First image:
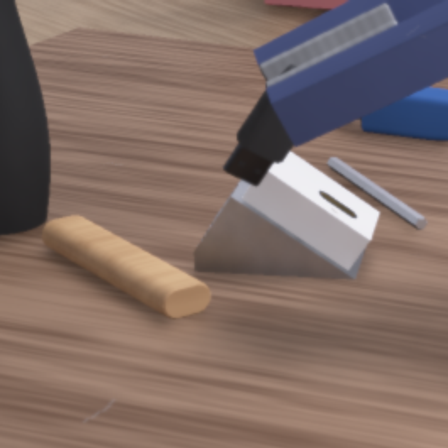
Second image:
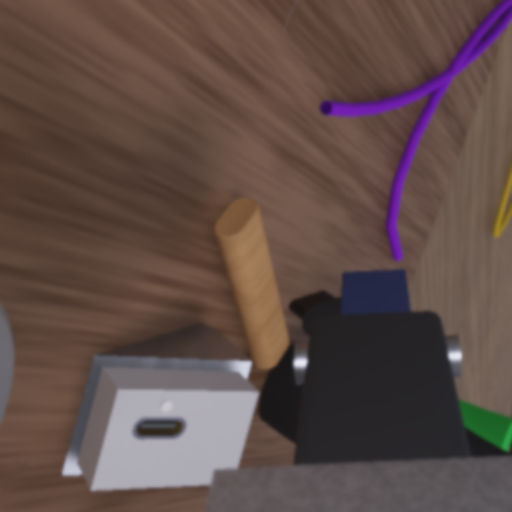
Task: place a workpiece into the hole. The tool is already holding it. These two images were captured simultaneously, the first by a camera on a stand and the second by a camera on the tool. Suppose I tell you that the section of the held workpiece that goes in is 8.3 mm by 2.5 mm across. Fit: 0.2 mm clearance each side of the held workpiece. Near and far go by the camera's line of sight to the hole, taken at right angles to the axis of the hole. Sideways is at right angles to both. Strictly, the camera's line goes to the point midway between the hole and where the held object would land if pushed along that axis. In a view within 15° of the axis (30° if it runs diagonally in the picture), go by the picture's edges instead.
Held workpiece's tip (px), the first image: [240, 177]
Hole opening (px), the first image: [337, 204]
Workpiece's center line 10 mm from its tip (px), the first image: [266, 138]
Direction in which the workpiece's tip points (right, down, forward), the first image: [-0.59, 0.71, 0.39]
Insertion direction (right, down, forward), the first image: [-0.59, 0.72, 0.37]
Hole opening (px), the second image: [159, 428]
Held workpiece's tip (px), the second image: [307, 300]
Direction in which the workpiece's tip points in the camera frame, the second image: [-0.54, -0.20, 0.81]
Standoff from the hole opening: 0.0028 m
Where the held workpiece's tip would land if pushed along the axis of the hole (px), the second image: [300, 295]
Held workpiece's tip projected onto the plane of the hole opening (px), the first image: [233, 187]

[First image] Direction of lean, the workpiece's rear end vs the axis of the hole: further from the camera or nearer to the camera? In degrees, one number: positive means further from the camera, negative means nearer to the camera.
-1

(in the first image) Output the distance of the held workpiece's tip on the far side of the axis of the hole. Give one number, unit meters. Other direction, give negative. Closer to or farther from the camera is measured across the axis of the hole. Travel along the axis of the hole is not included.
-0.0274

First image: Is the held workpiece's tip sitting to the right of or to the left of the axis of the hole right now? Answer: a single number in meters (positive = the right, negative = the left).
-0.0196

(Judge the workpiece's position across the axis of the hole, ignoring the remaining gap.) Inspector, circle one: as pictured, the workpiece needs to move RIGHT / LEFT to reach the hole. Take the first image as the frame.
Right

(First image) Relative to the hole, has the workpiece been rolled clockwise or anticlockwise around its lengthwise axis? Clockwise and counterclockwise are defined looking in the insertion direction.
Anticlockwise

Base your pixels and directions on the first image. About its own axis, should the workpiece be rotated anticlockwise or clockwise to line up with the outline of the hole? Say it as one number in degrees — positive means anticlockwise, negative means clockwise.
-22
